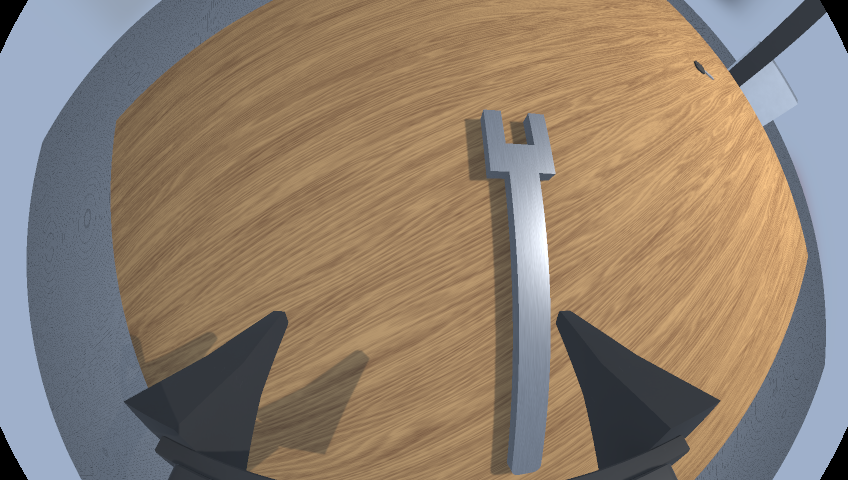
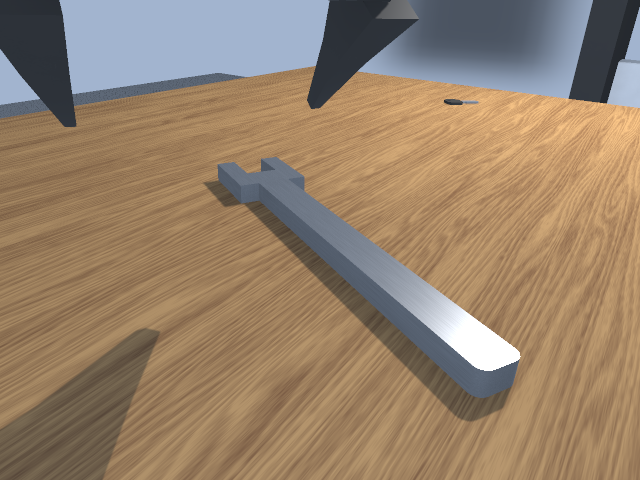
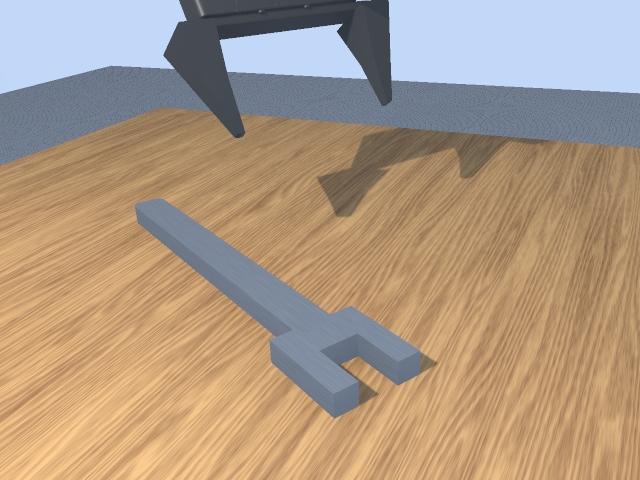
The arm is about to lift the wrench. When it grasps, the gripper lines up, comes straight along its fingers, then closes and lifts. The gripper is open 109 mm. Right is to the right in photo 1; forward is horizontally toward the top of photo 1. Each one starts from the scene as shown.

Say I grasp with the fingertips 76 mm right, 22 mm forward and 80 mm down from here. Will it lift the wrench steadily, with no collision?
Yes

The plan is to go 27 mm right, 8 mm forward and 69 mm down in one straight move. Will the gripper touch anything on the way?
No

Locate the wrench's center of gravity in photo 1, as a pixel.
(530, 275)
